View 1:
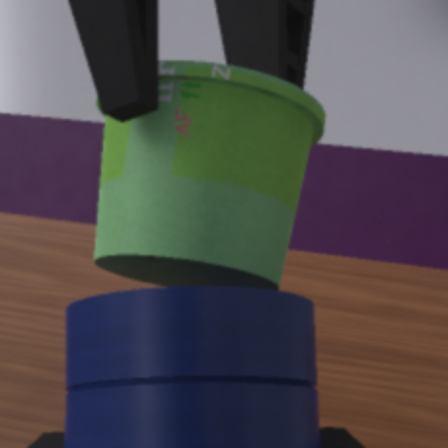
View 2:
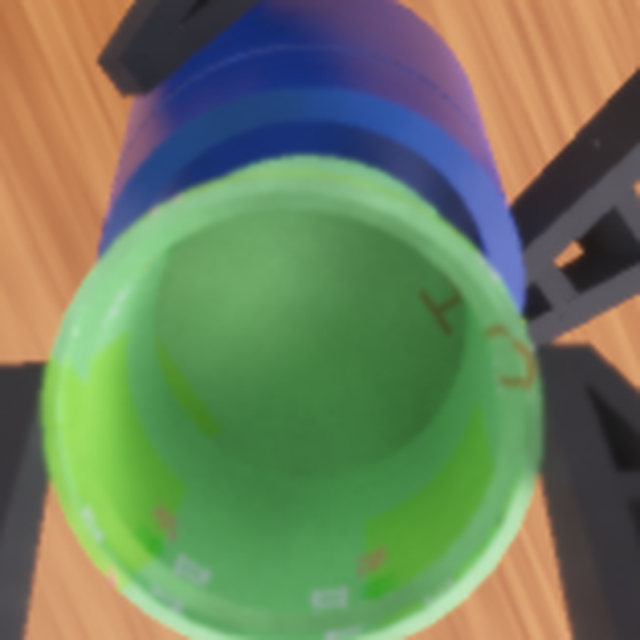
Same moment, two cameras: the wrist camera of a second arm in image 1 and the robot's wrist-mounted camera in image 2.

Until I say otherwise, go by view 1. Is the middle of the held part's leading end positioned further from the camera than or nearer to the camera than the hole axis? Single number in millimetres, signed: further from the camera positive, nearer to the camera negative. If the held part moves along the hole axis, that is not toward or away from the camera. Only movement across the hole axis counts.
0.2

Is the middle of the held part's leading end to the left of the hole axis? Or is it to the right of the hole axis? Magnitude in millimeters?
0.3 mm left

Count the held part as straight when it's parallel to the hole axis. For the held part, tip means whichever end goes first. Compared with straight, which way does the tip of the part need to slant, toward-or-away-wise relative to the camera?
Toward the camera

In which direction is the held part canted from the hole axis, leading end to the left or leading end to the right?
left

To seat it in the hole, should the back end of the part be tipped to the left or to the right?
left
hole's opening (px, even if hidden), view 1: (189, 310)
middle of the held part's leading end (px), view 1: (186, 276)
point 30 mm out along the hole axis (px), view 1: (184, 106)
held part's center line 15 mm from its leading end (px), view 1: (201, 173)
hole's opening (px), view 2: (309, 293)
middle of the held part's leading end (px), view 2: (309, 322)
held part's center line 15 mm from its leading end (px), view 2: (299, 379)
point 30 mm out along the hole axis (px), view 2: (314, 477)
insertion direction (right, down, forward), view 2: [-0.01, -0.32, 0.95]
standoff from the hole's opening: 4.9 mm
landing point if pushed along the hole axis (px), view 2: (309, 297)
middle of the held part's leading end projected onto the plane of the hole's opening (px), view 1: (186, 310)
